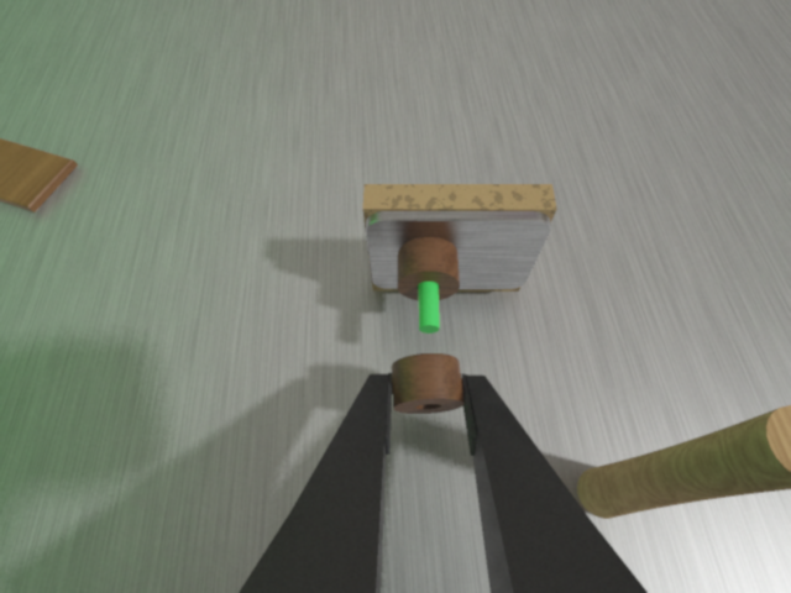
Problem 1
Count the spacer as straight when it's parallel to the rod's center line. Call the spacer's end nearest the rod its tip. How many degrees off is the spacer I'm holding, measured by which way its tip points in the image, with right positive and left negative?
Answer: -4°
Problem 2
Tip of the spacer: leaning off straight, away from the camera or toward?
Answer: Toward
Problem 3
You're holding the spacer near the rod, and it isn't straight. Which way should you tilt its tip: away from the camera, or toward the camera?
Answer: away
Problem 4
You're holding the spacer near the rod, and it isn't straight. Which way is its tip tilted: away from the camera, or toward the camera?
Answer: toward
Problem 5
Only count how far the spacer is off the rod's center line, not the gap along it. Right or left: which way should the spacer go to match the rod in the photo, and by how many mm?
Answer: Right, 1 mm
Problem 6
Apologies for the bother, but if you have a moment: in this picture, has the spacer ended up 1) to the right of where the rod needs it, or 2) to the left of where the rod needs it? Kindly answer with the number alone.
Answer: 2
